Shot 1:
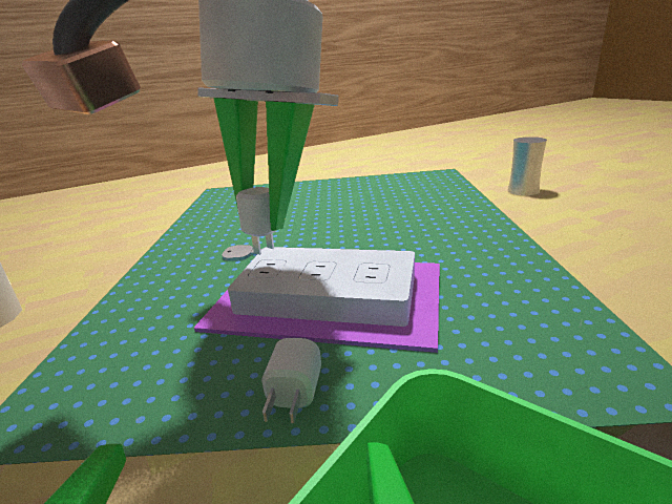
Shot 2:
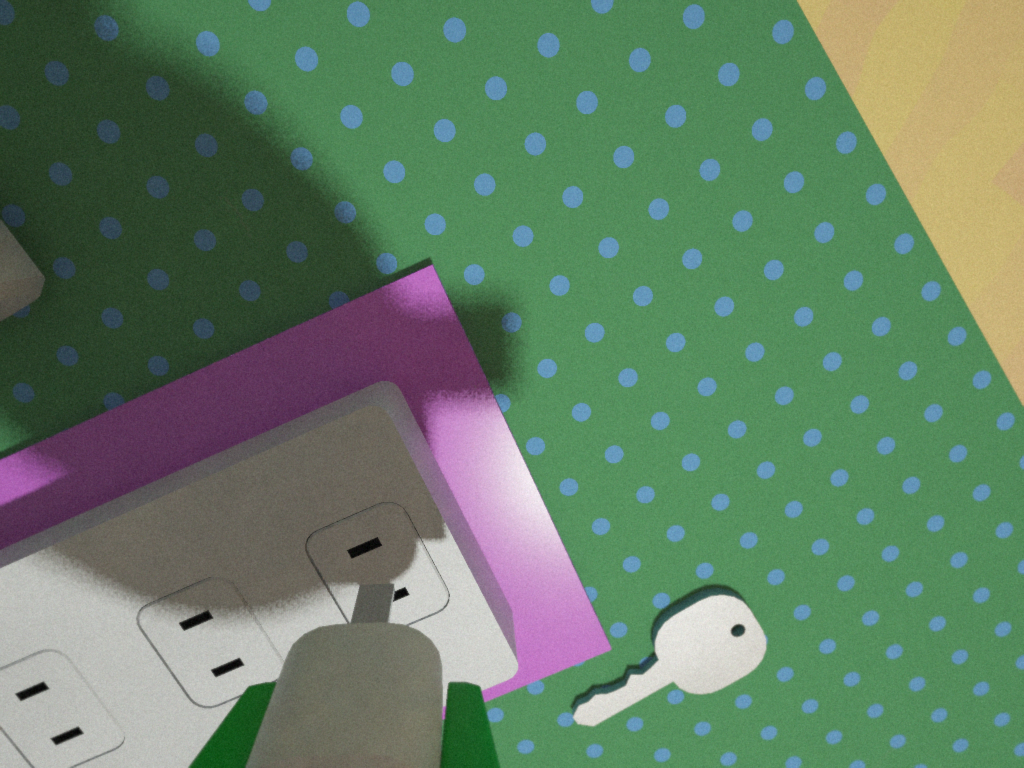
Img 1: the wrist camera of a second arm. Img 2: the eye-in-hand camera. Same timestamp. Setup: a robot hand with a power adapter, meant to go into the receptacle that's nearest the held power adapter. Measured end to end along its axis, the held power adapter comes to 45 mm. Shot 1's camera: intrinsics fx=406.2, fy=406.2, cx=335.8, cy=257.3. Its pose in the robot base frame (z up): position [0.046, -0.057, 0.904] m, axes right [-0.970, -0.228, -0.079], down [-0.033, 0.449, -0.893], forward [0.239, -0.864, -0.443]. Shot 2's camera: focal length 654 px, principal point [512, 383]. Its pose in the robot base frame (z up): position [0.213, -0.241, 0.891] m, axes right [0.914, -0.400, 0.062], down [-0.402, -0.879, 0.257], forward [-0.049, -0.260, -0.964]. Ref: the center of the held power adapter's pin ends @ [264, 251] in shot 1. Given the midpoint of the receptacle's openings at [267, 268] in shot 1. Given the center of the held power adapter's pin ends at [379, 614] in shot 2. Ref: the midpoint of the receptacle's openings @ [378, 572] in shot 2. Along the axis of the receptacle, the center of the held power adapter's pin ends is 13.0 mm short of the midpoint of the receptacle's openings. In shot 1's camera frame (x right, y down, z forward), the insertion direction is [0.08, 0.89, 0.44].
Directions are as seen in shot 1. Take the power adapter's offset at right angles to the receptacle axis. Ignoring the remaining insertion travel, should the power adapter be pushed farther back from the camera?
No.
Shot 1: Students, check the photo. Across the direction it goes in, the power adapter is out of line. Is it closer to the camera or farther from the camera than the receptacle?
Farther
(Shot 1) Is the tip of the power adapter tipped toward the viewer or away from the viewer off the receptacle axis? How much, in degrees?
toward, 3°
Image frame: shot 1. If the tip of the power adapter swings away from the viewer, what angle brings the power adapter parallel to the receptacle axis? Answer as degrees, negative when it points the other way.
3
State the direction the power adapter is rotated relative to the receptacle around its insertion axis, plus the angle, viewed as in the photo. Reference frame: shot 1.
clockwise, 24°
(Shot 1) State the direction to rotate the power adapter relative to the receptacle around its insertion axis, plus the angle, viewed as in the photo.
counterclockwise, 24°
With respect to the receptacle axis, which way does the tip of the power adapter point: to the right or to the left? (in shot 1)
left
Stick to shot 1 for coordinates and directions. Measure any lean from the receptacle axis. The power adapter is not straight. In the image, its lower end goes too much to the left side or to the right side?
left
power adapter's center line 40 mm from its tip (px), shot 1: [257, 197]
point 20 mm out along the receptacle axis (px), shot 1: [263, 243]
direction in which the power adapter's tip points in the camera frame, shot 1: [0.05, 0.92, 0.40]
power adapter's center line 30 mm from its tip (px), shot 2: [353, 749]
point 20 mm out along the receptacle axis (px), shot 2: [363, 633]
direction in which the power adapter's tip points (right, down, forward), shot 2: [-0.07, -0.32, 0.95]
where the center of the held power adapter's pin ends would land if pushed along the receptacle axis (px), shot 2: [387, 577]
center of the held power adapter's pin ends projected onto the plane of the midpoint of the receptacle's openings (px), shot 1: [267, 267]
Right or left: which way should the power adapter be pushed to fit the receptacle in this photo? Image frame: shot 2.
It should be pushed to the left.
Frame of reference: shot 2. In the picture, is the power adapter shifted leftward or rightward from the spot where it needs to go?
It's shifted rightward.
